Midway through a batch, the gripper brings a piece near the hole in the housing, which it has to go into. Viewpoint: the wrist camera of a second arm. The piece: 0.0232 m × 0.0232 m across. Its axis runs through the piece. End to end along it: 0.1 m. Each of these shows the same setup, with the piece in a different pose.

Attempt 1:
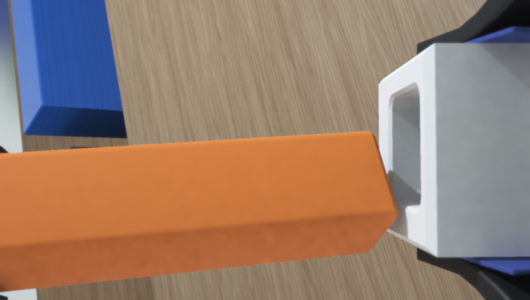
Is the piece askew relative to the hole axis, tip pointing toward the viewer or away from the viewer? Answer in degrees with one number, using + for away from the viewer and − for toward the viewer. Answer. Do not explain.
11

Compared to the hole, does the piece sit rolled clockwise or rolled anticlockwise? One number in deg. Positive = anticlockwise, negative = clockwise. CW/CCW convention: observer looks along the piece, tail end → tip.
29

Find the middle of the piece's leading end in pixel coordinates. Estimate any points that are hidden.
(372, 193)

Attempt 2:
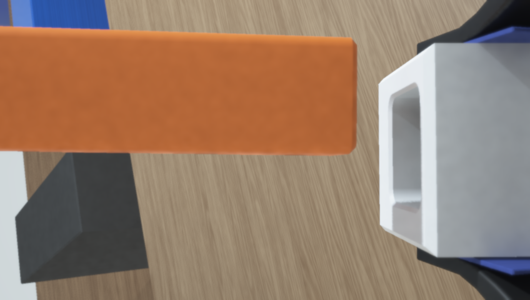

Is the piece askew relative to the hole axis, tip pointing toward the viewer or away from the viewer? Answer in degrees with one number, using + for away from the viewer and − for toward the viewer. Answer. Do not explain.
4

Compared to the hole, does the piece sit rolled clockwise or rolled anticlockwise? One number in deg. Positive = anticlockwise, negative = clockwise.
0

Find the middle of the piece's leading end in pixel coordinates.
(344, 101)

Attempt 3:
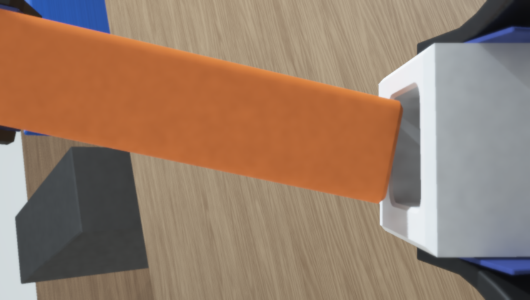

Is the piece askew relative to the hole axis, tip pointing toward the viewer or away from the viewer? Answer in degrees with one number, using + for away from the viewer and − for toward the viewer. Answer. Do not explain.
6

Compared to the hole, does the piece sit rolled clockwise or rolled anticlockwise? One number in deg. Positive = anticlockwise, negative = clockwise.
0

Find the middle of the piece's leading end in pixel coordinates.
(379, 153)

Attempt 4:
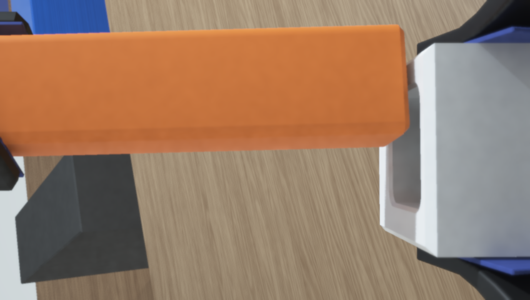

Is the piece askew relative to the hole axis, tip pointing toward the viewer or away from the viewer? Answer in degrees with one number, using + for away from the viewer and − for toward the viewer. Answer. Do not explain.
-1

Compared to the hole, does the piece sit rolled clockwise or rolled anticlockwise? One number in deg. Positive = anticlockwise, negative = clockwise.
6

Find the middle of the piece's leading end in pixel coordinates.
(395, 89)

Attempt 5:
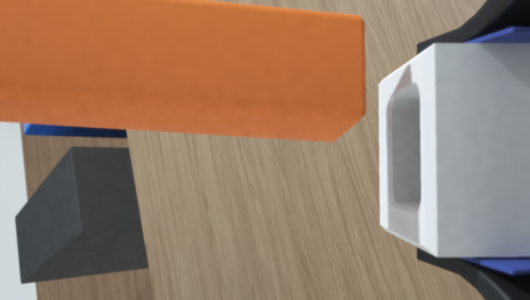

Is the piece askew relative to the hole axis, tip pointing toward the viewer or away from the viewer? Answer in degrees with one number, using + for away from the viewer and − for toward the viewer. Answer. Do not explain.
8

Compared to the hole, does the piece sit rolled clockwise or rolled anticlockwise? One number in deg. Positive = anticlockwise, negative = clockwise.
11

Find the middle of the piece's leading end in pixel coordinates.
(350, 82)

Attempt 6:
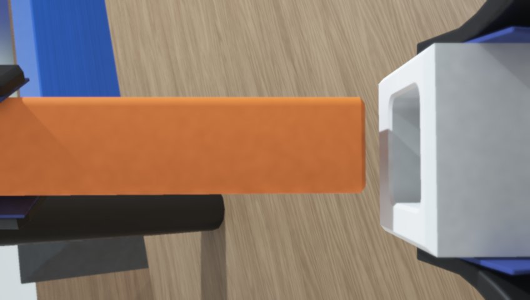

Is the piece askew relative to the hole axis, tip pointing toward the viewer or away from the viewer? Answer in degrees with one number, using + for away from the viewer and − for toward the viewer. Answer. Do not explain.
2

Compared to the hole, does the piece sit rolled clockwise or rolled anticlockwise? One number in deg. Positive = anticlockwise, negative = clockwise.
0

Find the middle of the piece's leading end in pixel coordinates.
(356, 146)

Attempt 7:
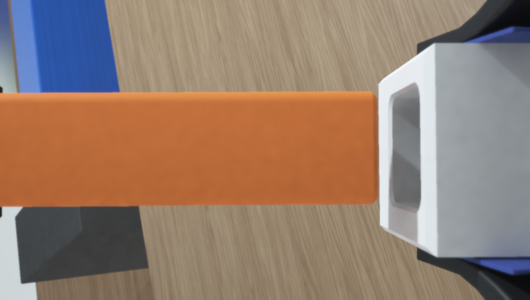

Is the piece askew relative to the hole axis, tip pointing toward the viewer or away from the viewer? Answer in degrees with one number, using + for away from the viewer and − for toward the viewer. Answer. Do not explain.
0

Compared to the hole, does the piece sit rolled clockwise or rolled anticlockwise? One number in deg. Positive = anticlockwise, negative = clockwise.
0

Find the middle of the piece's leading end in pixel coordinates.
(368, 149)
